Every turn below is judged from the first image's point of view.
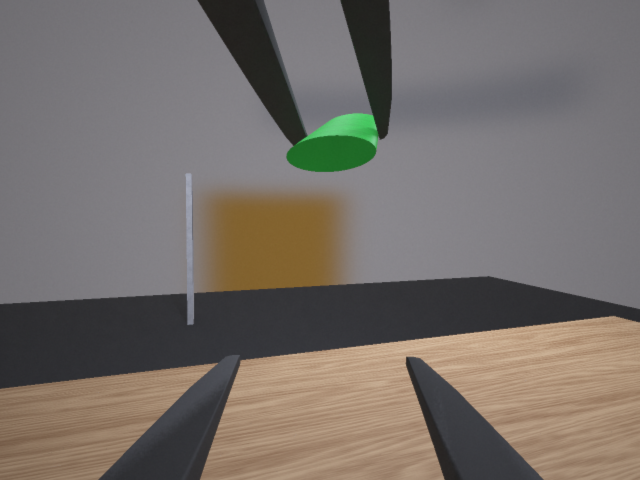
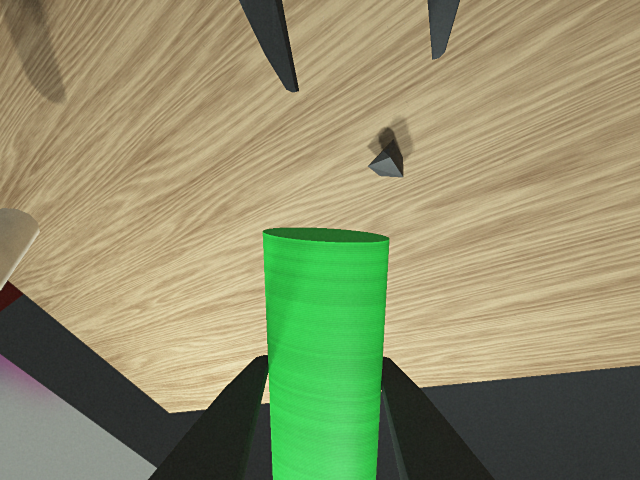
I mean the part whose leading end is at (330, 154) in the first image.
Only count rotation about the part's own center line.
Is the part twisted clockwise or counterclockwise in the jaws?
Clockwise
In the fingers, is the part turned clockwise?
Yes
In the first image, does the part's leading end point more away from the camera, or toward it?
Toward
